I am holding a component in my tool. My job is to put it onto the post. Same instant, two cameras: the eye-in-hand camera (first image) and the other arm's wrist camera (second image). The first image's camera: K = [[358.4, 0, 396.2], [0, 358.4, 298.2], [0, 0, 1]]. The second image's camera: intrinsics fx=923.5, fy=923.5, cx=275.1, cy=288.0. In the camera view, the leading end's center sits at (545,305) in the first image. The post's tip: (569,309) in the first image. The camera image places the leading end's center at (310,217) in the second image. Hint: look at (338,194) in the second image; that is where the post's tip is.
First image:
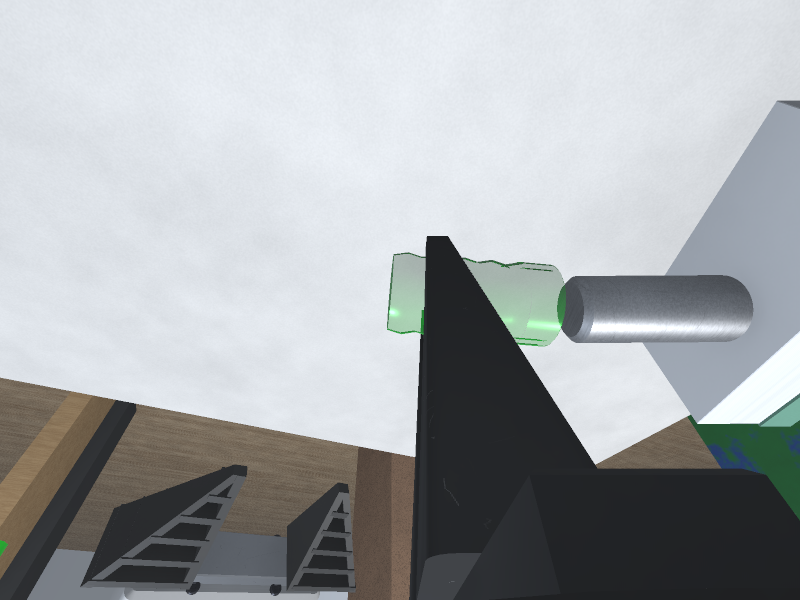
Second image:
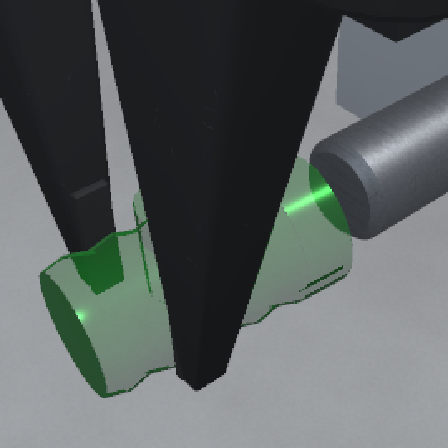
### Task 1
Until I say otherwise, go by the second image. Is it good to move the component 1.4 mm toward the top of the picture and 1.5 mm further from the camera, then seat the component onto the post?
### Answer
No. That move goes the wrong way. Tilt the component's tail end 3° toward the bottom of the picture and 5° nearer to the camera, pivoting on its leading end. Shift the component 1.4 mm toward the top of the picture and 1.5 mm nearer to the camera. Then guide it straight on.
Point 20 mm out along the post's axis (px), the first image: (508,309)
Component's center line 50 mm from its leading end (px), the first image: (394,292)
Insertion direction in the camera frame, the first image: [1.00, -0.01, 0.01]
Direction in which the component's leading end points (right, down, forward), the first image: [1.00, 0.09, 0.05]
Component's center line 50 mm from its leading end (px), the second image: (79,332)
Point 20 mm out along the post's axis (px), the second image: (260,237)
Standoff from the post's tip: 7.3 mm
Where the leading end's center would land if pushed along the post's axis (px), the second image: (338,202)
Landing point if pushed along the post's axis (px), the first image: (567,305)
